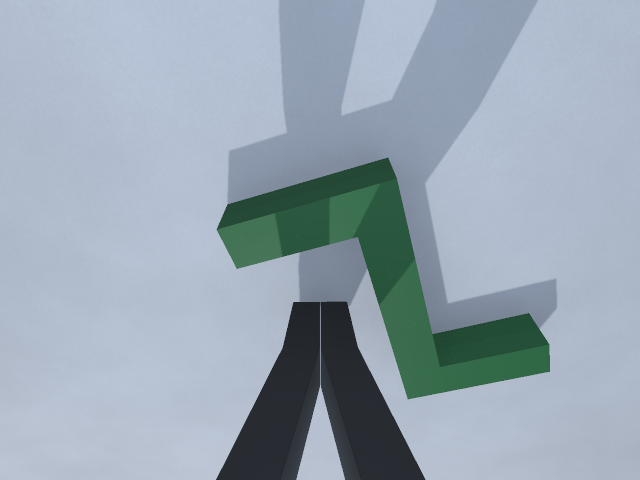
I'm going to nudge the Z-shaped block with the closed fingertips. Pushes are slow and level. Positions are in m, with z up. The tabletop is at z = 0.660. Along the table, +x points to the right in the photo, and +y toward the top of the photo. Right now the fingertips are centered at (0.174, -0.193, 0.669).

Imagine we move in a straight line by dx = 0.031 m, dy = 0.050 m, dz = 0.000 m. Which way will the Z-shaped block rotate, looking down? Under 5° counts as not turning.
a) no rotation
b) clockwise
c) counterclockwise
b

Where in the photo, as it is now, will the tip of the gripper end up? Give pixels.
(429, 190)
